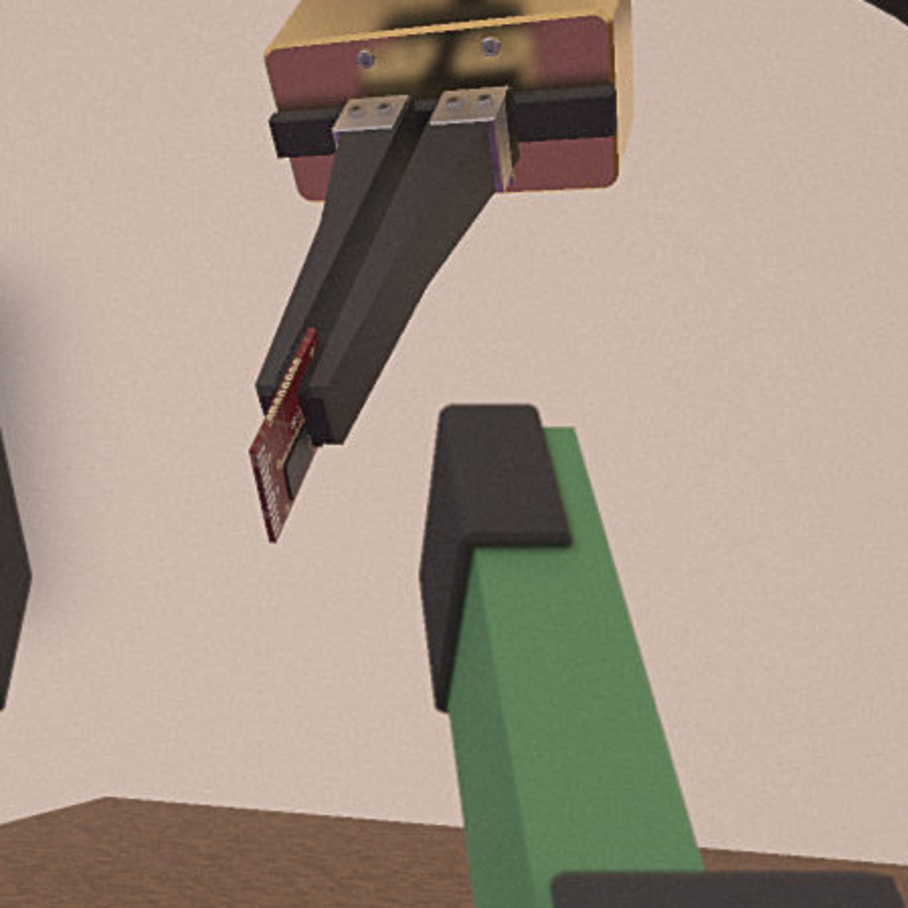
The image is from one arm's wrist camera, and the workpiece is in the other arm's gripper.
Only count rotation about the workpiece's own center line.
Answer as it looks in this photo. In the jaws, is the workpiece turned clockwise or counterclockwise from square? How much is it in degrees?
Clockwise, 6°
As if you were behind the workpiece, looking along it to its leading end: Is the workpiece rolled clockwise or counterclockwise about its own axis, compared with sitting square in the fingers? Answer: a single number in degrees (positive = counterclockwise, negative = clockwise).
6
